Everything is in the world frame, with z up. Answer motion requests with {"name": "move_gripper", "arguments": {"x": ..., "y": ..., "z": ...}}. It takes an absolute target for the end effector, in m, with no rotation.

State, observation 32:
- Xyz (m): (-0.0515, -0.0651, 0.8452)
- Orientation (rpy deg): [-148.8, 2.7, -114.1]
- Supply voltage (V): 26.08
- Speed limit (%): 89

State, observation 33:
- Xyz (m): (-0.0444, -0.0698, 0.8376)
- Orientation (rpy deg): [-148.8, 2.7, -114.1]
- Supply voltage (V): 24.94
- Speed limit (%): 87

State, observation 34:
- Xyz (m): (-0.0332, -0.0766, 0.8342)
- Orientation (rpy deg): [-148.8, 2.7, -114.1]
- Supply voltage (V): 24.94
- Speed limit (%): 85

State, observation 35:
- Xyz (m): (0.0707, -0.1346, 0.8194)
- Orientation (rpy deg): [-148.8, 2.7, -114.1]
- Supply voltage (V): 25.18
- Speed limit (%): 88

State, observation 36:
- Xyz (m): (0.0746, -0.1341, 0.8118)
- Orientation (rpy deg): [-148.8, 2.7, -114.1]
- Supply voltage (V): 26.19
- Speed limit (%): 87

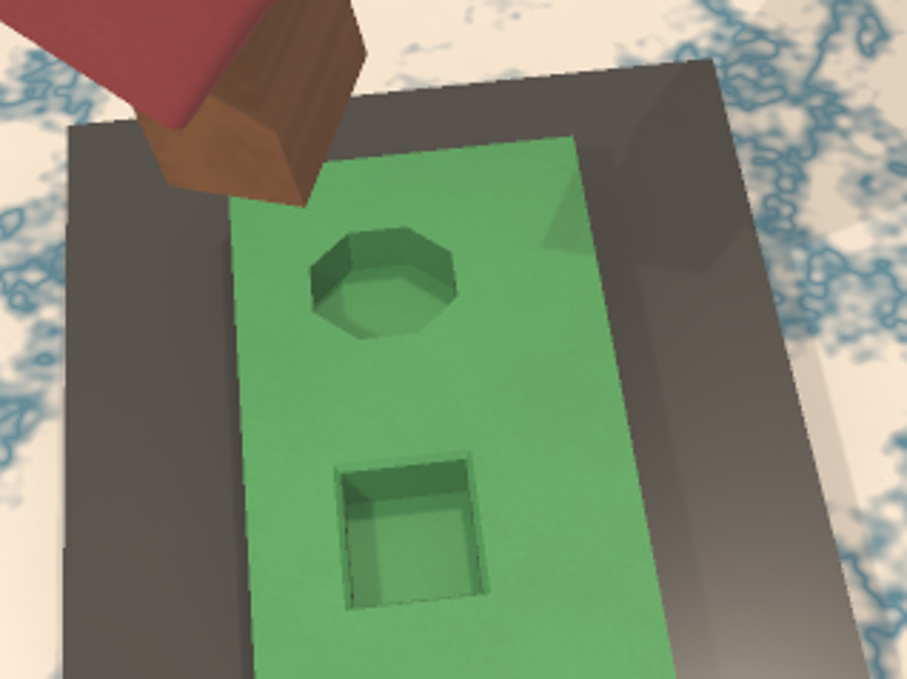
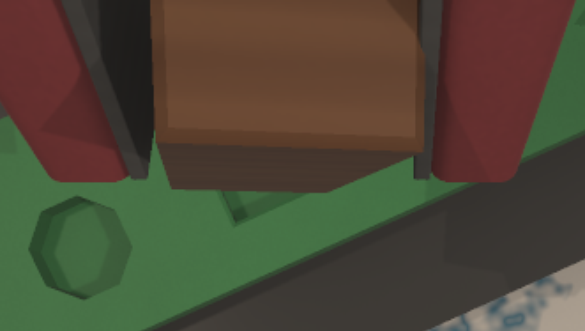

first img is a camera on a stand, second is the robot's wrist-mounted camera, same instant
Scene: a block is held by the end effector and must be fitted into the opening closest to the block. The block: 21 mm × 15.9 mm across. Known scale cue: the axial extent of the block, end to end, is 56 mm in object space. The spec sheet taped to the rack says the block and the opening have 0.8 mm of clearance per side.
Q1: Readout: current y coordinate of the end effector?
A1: -0.1341
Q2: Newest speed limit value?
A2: 87%
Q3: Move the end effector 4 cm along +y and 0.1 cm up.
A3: {"name": "move_gripper", "arguments": {"x": 0.0746, "y": -0.0941, "z": 0.8128}}
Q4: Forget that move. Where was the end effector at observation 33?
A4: (-0.0444, -0.0698, 0.8376)
